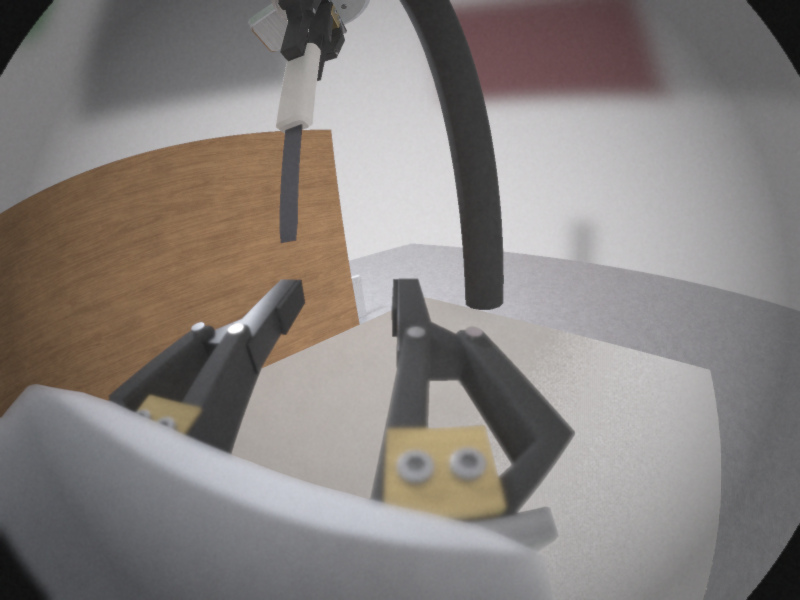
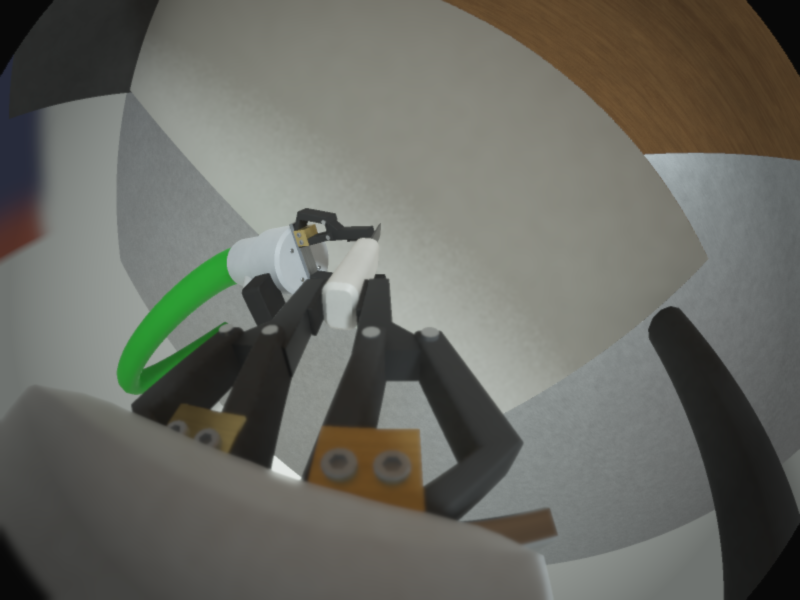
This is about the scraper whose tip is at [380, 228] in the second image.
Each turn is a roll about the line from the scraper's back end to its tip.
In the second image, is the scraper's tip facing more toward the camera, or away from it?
away

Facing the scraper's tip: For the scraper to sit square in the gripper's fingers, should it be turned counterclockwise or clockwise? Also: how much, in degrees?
5° clockwise
